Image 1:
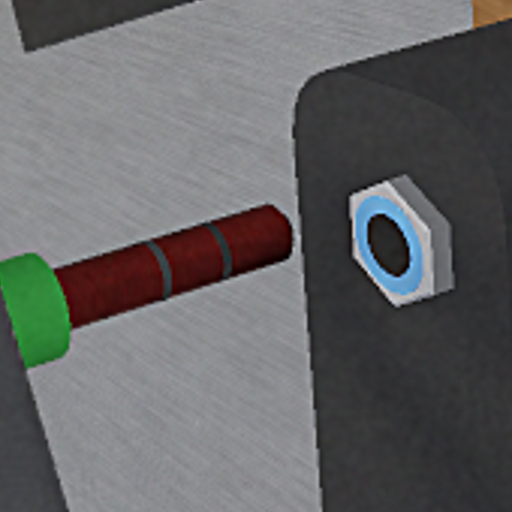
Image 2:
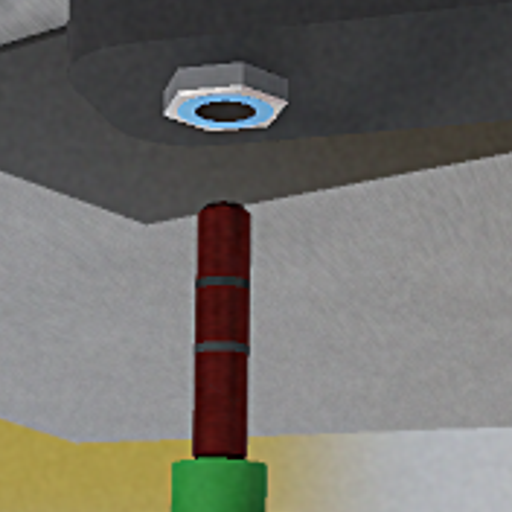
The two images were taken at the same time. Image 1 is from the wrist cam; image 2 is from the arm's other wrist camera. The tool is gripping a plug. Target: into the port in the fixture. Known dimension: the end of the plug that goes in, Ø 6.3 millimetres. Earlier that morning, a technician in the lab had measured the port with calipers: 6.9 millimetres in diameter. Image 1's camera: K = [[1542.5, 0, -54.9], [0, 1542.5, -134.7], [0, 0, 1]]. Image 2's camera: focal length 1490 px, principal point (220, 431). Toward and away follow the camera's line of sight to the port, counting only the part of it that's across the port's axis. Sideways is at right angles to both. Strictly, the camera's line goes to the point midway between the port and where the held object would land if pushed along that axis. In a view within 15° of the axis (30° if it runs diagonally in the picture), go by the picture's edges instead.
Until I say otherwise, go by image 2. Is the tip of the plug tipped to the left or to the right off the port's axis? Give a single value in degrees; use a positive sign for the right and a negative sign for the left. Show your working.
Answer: Tip at (224, 206)
30 mm back along its center line: (219, 464)
If it were straight, that would be at (223, 464)
The difference has a component of 3.7 px to the left
At about 8.86 px/mm, that's 3.7 / 8.86 = 0.4 mm
Its rear end leans asin(0.4 / 30) = 1° that way, so its tip points to the right
So: 1
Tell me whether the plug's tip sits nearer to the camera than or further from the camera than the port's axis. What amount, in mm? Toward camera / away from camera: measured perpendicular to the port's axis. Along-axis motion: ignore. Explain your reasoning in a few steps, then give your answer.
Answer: Image 2: tip at (224, 206), port at (225, 111)
Image 1: tip at (281, 230), port at (388, 244)
Let g be the gap along the axis, d the offset away from image 2's camera, and s the offset to the right in image 2
s ≈ -0.1 mm
In image 2 it looks 10.8 mm out along the axis: 0.94 g + 0.34 d = 10.8
In image 1 it looks -5.1 mm across the axis (down is positive): -0.71 d + 0.7 s = -5.1
Solving: g = 8.9 mm, d = 7.1 mm
So: 7.1 mm further
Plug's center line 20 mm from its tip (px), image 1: (126, 279)
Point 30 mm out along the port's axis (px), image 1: (155, 325)
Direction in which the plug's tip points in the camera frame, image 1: [0.90, -0.15, 0.42]
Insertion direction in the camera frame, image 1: [0.90, -0.17, 0.41]
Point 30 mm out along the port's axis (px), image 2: (224, 375)
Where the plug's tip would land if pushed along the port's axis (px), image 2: (224, 132)
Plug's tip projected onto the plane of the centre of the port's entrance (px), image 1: (345, 209)
